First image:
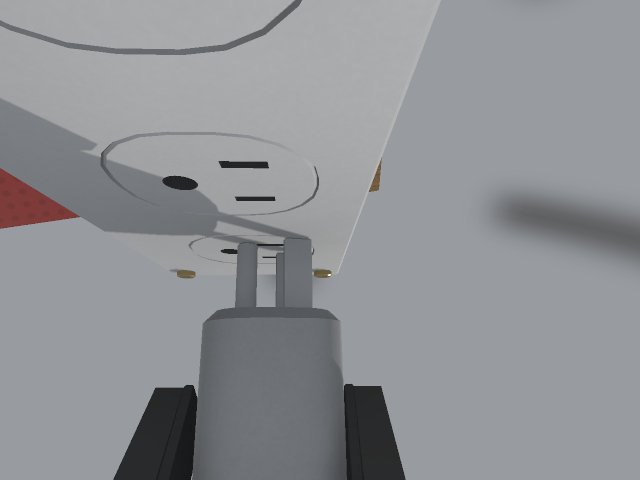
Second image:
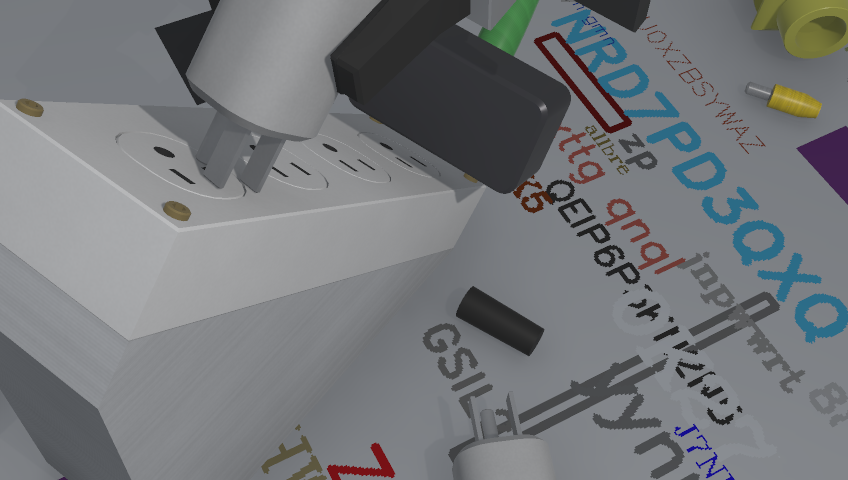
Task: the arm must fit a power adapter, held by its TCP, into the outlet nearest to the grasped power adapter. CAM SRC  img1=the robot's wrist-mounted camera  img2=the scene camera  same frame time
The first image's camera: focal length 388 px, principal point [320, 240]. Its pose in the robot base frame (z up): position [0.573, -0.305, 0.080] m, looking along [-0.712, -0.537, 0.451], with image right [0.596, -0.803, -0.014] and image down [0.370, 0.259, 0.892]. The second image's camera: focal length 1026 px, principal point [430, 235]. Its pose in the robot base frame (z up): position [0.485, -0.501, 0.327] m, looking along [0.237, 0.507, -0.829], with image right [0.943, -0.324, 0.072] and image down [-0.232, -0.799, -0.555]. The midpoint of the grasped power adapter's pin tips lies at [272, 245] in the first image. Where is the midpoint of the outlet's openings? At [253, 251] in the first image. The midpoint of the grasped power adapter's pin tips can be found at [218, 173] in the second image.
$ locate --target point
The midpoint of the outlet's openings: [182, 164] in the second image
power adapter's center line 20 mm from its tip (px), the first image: [270, 328]
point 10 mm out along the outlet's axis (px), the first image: [251, 289]
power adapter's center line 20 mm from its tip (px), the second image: [253, 101]
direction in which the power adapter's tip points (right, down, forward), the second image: [-0.48, 0.84, 0.25]
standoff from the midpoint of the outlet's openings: 0.4 mm
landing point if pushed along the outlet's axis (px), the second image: [217, 175]
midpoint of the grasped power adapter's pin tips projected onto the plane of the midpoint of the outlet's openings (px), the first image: [272, 243]
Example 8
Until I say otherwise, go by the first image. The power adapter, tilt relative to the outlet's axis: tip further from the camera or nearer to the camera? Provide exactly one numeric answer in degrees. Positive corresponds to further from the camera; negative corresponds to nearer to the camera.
1
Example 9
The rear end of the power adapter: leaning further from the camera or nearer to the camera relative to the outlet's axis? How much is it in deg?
1° nearer
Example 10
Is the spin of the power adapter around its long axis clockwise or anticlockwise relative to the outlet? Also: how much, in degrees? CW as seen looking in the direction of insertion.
12° clockwise
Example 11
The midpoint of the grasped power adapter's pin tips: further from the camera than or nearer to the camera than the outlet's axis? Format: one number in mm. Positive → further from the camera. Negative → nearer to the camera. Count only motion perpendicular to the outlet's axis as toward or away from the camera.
-8.0
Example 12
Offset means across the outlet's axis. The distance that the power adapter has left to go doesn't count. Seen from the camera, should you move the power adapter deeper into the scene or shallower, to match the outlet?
Deeper
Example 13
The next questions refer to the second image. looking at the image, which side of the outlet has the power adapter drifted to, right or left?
right
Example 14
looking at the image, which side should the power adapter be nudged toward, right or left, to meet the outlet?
left
